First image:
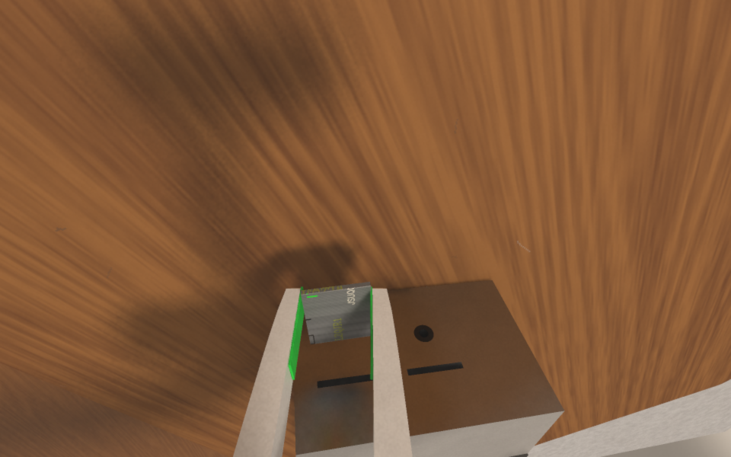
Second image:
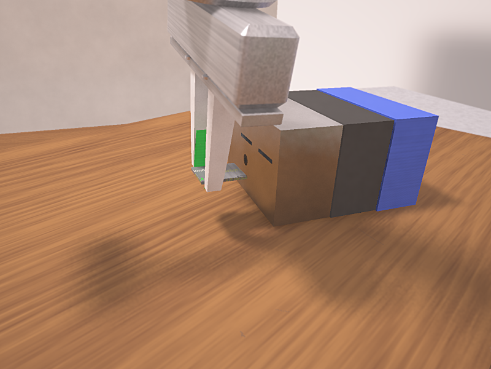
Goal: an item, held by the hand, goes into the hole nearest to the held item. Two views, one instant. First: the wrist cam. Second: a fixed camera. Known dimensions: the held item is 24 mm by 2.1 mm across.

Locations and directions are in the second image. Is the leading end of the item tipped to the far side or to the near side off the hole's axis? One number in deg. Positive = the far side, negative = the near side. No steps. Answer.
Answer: +4

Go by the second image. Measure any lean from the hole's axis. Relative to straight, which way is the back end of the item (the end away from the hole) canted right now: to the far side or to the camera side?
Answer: Camera side

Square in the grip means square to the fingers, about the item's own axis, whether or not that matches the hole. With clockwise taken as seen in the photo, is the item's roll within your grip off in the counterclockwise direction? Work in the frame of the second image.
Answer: Yes

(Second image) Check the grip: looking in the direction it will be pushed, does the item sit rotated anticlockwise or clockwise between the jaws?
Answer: It sits rotated anticlockwise between the jaws.

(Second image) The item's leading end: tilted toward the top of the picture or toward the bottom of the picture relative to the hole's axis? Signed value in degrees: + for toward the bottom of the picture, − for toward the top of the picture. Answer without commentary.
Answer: 0

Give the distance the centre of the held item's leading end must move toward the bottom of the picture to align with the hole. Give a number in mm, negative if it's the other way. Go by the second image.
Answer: -8

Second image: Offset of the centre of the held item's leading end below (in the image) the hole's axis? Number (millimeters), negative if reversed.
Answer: +8

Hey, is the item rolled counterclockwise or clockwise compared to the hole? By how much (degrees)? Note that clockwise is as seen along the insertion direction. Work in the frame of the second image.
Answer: Clockwise, 1°

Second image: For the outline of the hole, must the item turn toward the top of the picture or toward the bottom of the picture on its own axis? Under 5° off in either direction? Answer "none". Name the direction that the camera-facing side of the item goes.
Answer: none

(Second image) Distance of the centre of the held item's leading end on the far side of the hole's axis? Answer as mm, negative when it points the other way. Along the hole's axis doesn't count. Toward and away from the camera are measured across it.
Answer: +2
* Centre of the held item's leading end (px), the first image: [340, 338]
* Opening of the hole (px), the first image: [347, 380]
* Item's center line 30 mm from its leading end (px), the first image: [336, 291]
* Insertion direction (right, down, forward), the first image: [-0.05, 0.76, 0.65]
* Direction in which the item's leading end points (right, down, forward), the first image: [0.00, 0.73, 0.68]
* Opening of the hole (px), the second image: [265, 155]
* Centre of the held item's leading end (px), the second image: [240, 170]
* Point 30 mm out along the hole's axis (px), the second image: [224, 160]
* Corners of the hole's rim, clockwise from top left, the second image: [258, 147], [272, 160], [272, 164], [258, 151]
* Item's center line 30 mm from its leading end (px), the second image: [198, 175]
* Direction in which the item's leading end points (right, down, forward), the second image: [0.92, -0.12, 0.37]
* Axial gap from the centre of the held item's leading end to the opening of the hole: 19 mm
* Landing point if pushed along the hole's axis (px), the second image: [265, 167]
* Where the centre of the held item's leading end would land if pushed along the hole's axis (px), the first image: [340, 363]

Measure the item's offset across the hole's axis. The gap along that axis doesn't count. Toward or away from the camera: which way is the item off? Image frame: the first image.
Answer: Away from the camera
